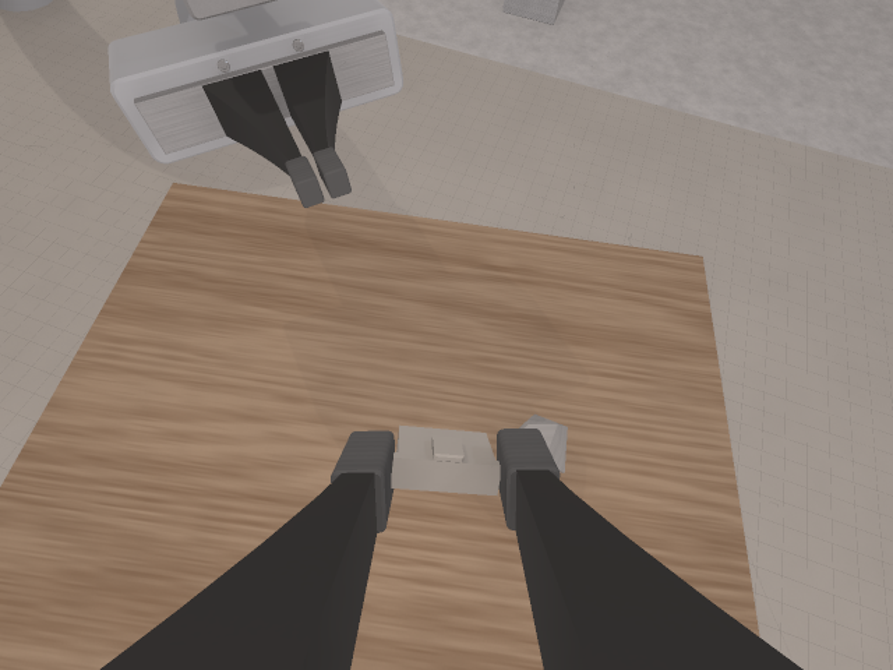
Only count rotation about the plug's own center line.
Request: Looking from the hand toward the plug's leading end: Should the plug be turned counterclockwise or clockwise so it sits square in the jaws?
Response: counterclockwise
